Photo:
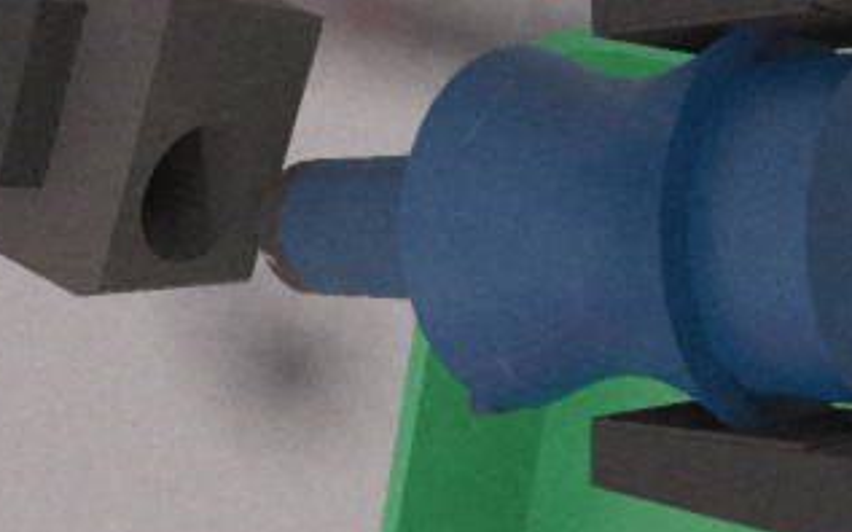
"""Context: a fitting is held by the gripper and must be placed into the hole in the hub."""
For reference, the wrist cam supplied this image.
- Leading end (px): (311,227)
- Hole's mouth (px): (198,194)
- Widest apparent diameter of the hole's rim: 148 px
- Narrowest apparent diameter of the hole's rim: 97 px
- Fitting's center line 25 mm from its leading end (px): (477,227)
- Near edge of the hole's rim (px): (152,172)
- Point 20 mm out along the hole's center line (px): (347,265)
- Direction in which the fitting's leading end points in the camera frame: [-0.77, -0.03, 0.63]
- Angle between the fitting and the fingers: 0°
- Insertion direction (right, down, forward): [-0.85, -0.38, 0.37]
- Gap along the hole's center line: 8.7 mm
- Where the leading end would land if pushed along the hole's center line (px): (249,198)
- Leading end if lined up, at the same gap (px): (261,224)
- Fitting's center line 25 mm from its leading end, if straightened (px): (502,317)
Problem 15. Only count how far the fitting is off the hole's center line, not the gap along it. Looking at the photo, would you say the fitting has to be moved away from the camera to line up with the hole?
No
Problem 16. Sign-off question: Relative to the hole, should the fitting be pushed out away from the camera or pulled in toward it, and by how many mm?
In toward the camera, 8.0 mm
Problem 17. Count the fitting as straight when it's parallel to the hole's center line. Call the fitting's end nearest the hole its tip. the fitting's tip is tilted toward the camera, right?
no
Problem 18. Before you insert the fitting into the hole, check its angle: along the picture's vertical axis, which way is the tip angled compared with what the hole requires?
Down
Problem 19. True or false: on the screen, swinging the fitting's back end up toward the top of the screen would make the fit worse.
True
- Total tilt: 25°
